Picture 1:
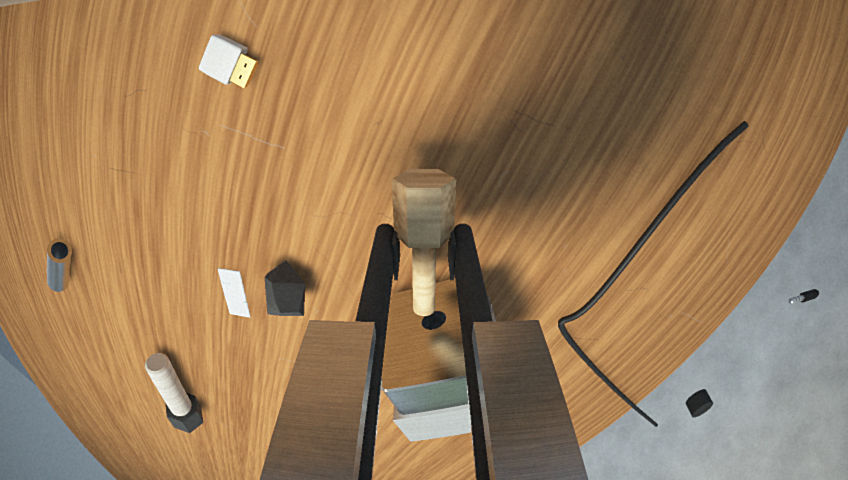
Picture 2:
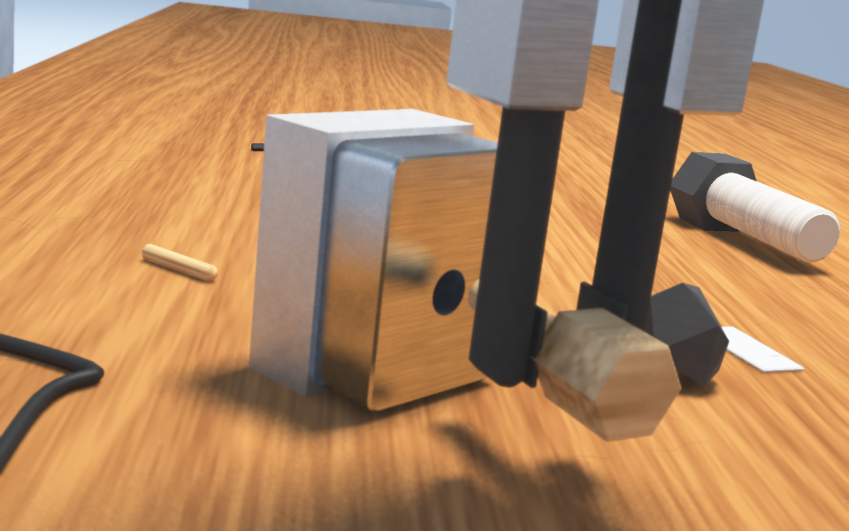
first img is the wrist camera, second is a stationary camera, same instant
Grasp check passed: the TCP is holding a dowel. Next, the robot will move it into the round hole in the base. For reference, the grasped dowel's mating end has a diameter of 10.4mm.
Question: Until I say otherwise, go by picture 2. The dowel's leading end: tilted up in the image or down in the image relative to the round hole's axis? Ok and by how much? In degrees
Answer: up, 8°
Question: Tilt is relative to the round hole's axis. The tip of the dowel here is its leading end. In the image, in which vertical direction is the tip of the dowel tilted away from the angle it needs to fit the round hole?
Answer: Up
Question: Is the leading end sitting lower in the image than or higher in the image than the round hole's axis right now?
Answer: higher
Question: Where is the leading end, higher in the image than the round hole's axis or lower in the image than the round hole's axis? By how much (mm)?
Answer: higher, 3.1 mm
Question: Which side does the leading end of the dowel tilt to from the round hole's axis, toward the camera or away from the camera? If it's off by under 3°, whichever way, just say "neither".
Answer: away
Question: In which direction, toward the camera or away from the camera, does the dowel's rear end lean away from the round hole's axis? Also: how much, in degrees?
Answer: toward, 17°
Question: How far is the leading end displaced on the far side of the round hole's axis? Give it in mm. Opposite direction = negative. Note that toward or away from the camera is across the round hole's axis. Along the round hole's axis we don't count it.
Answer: 0.8
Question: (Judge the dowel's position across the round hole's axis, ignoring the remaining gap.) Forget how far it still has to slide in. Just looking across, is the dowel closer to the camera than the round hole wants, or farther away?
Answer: farther away
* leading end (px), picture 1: (423, 310)
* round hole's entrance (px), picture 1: (433, 320)
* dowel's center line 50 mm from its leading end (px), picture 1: (423, 218)
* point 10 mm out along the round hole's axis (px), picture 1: (427, 306)
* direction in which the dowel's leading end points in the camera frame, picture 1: [0.00, 0.86, 0.51]
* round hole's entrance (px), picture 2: (449, 292)
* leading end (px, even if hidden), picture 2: (482, 293)
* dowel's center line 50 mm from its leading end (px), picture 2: (591, 364)
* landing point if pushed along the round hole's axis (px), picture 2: (454, 282)
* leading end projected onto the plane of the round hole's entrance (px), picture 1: (430, 324)
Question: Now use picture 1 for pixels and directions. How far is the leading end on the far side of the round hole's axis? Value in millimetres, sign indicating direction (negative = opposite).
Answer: -2.0
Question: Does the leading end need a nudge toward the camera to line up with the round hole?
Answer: no
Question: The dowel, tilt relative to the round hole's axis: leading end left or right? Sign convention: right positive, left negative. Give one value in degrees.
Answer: -18
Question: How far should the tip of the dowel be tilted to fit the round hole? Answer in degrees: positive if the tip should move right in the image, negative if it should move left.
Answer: +18°
